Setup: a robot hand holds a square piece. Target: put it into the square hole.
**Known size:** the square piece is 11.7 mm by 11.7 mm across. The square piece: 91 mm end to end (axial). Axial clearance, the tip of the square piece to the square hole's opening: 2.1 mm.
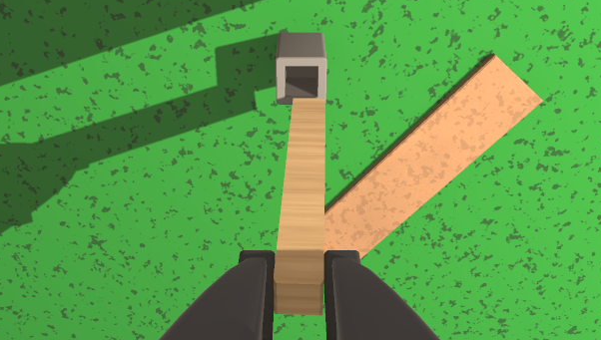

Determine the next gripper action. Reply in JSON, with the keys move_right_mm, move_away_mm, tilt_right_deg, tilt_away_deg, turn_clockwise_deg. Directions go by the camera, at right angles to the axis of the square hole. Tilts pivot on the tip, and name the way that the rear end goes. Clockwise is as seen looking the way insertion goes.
{"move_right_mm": -2.7, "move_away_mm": -10.8, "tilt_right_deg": 3, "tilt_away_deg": -4, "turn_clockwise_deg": 0}
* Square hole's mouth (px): x=301, y=81
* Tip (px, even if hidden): x=309, y=111
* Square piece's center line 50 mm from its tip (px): x=304, y=193
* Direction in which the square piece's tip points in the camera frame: [0.04, -0.51, 0.86]
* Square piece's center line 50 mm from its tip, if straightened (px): x=311, y=183
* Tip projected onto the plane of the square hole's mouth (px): x=309, y=109
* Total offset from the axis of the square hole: 11 mm
